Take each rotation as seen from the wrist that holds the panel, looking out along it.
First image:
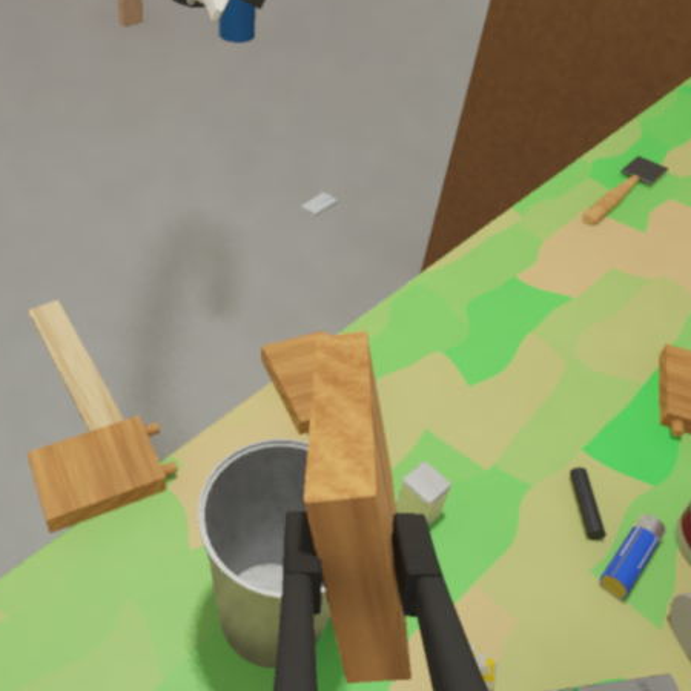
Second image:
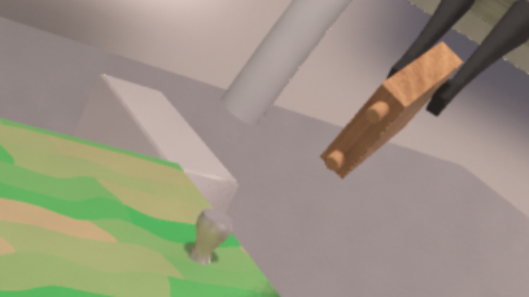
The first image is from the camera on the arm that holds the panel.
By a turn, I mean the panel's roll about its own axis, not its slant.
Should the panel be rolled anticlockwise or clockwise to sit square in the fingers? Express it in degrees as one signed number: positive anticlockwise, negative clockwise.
-12
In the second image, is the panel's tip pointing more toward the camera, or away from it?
toward
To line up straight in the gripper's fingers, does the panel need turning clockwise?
yes
